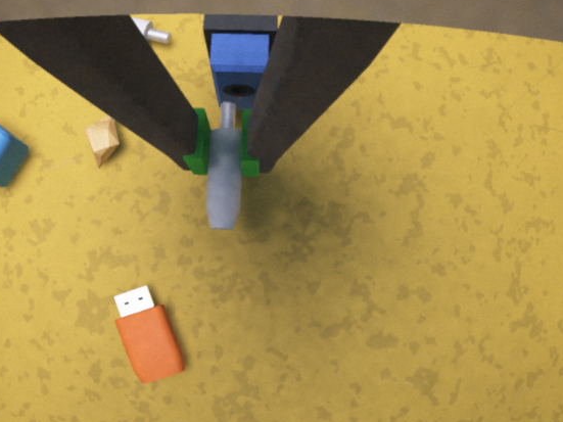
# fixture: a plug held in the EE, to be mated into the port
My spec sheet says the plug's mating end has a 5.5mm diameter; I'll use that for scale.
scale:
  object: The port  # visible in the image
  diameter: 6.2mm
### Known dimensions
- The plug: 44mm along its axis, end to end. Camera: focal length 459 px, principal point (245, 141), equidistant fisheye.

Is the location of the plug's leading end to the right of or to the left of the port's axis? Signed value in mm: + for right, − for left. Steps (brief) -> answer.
Tip at (228, 103), port at (238, 90)
Gap along the axis ≈ 3.7 mm
Pushed straight in, it lands at (229, 93)
Its miss has a component of 9.6 px left
Scale that way ≈ 2.85 px/mm
Offset = 9.6 / 2.85 = 3.4 mm
Answer: -3.4

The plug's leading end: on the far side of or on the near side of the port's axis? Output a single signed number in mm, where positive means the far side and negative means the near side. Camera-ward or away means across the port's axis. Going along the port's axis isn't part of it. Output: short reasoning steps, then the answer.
Tip at (228, 103), port at (238, 90)
Gap along the axis ≈ 3.7 mm
Pushed straight in, it lands at (229, 93)
Its miss has a component of 3.3 px to the far side
Scale that way ≈ 1.08 px/mm
Offset = 3.3 / 1.08 = 3.1 mm
Answer: 3.1

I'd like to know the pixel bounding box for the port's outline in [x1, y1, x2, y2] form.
[230, 87, 247, 93]

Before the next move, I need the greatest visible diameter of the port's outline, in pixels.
18

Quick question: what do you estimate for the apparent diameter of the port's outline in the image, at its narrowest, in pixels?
7

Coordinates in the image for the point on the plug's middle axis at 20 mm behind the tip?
(225, 158)

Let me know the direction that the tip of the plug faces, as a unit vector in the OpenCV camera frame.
[0.04, -0.96, 0.28]

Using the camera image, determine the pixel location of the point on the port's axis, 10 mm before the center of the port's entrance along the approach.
(237, 117)

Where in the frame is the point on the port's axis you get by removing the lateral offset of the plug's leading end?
(238, 100)
